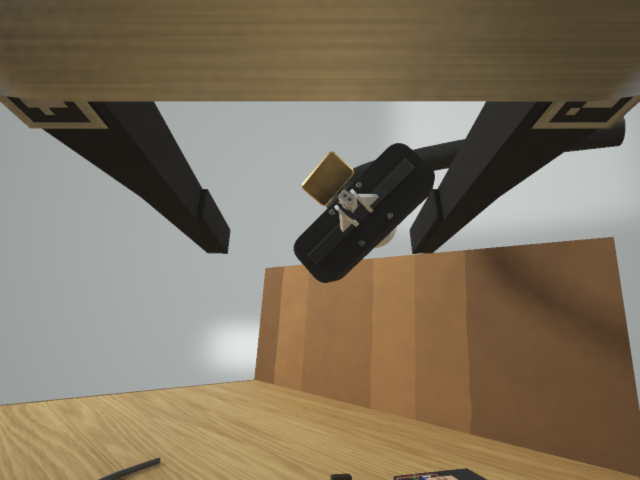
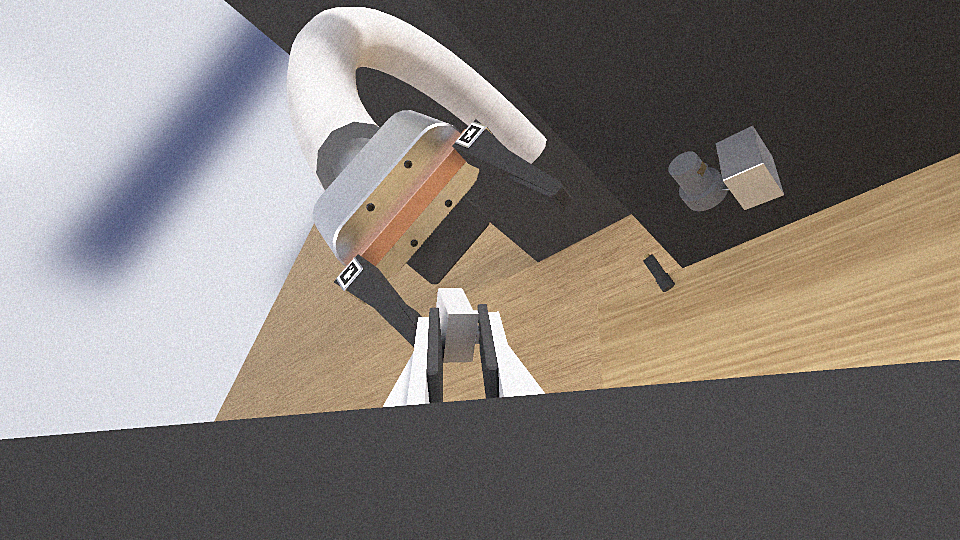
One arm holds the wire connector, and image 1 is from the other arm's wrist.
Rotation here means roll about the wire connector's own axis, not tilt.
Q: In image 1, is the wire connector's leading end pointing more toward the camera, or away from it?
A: toward
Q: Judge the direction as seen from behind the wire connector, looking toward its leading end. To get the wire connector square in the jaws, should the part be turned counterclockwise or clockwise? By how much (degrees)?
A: counterclockwise, 10°
